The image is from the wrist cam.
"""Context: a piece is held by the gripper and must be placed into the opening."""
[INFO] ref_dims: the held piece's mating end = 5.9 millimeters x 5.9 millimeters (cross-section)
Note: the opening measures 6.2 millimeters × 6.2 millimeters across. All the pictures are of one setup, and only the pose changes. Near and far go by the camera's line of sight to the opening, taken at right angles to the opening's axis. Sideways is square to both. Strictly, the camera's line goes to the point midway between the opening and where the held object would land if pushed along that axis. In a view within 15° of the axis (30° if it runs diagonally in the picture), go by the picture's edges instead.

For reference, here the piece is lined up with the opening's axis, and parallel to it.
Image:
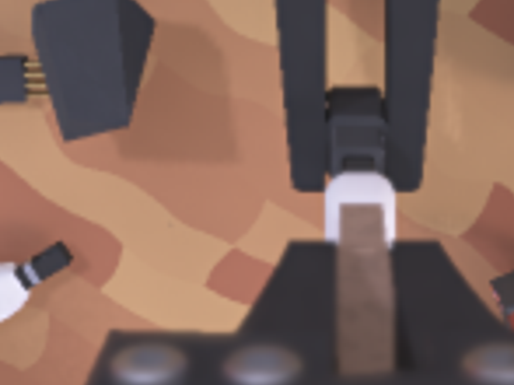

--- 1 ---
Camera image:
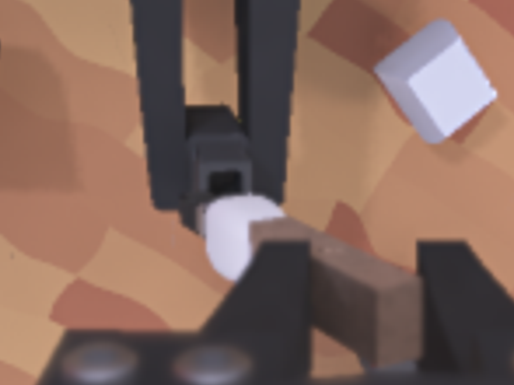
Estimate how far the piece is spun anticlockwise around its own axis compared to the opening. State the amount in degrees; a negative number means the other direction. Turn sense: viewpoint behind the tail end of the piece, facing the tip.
1
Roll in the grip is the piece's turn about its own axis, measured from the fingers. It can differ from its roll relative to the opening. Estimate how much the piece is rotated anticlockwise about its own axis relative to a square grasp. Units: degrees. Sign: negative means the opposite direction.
1
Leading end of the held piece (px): [194, 208]
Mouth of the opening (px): [225, 187]

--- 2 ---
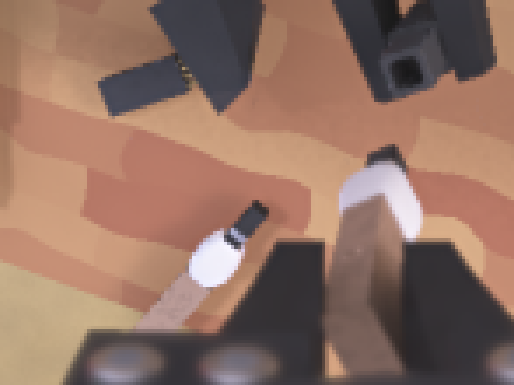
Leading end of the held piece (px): [387, 162]
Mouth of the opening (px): [406, 72]

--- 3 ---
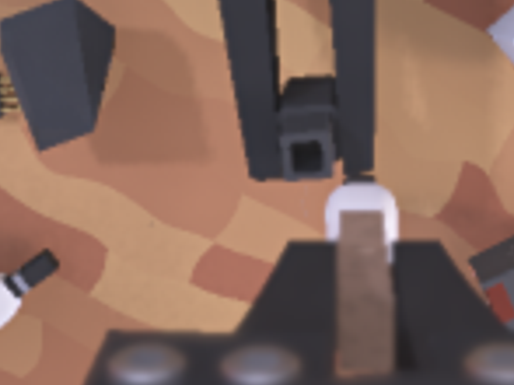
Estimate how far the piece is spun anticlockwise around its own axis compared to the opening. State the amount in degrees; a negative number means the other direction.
-3
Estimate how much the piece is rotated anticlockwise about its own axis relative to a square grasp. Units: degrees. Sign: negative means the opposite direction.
2
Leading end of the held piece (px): [360, 189]
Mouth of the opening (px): [306, 157]

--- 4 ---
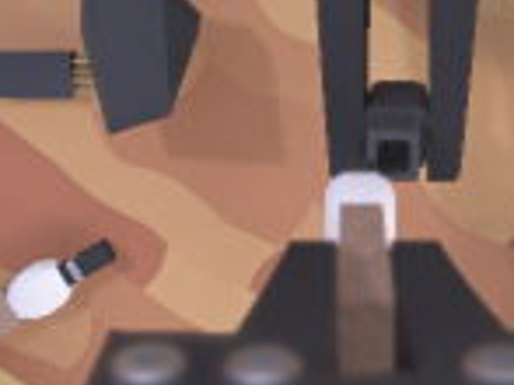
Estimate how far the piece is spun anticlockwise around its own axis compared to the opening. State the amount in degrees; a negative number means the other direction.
0
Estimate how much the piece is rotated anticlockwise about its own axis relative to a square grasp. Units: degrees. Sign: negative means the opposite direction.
0
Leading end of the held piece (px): [357, 174]
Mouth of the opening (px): [393, 156]

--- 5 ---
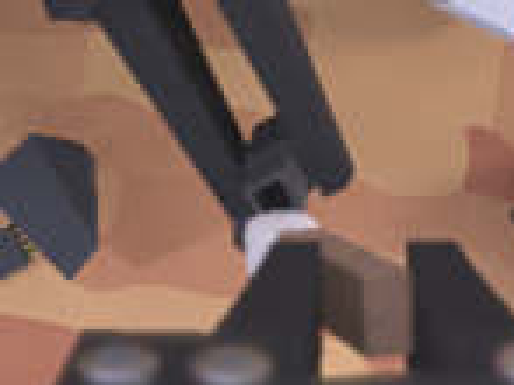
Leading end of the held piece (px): [248, 231]
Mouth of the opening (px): [273, 199]

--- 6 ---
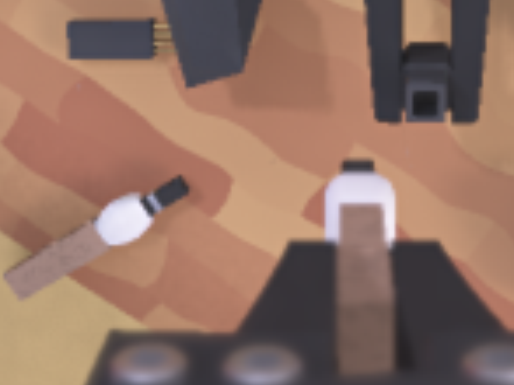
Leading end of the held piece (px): [357, 174]
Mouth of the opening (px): [425, 103]

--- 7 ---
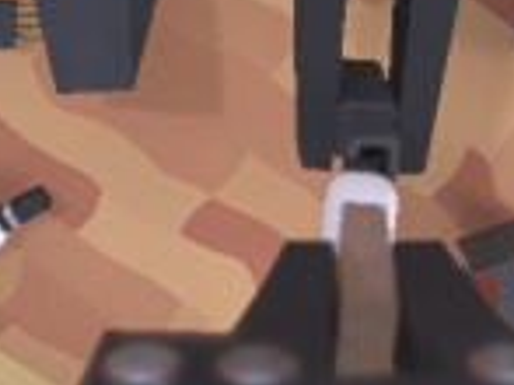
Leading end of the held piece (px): [357, 174]
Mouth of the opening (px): [373, 161]
